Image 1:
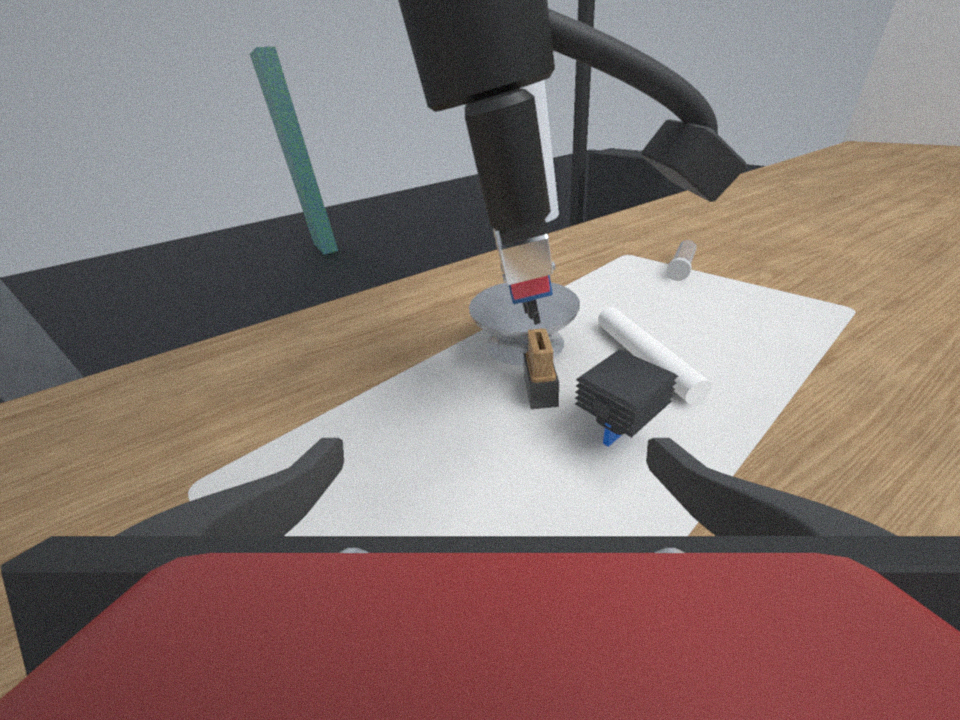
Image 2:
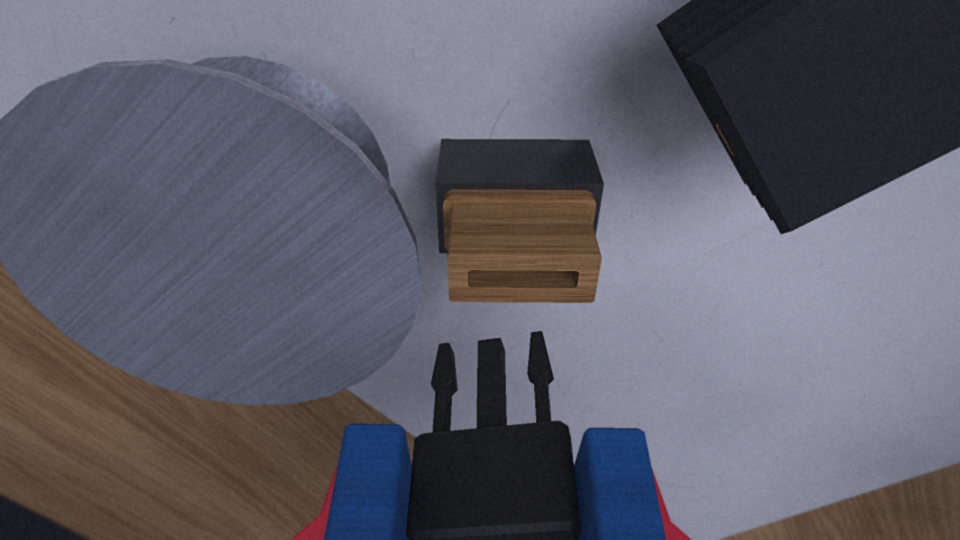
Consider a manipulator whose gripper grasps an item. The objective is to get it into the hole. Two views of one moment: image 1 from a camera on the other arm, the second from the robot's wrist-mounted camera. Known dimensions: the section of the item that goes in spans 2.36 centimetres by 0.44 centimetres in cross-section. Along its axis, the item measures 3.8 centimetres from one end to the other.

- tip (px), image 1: [532, 317]
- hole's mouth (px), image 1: [540, 340]
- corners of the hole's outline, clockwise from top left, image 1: [534, 332], [540, 331], [546, 349], [539, 350]
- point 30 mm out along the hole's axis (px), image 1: [539, 303]
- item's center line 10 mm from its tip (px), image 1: [530, 305]
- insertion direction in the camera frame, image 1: [0.09, 0.81, 0.58]
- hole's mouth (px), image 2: [523, 279]
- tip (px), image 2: [491, 343]
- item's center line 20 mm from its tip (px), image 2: [491, 435]
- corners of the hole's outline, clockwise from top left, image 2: [467, 270], [579, 270], [577, 288], [468, 287]
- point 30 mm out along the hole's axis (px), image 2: [532, 386]
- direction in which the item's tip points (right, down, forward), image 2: [0.02, -0.73, 0.68]
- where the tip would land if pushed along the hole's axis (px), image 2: [490, 294]
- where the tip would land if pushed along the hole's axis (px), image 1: [532, 336]
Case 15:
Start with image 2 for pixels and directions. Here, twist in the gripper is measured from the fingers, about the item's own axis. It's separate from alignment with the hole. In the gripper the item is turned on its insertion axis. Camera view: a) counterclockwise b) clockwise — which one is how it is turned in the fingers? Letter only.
a
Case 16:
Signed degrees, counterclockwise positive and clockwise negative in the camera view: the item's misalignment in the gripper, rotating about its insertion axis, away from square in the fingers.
13°
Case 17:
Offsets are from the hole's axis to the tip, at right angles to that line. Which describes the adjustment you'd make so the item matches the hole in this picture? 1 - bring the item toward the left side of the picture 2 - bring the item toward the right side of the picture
2
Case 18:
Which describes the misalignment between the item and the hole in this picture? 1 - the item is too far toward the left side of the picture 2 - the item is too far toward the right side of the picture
1
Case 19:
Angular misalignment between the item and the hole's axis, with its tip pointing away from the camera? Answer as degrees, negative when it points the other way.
-9
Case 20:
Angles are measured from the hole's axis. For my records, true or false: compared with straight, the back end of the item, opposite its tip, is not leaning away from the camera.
False
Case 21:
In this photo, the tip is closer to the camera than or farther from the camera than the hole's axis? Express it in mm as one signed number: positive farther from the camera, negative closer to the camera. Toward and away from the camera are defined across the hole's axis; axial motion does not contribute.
+3.8
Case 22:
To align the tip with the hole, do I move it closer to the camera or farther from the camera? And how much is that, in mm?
3.8 mm closer
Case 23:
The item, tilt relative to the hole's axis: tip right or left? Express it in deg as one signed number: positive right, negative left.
+1
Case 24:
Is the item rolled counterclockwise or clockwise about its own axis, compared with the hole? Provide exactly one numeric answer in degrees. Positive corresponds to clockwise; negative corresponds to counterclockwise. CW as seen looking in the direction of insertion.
-13
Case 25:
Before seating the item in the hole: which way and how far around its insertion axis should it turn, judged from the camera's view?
clockwise 13°
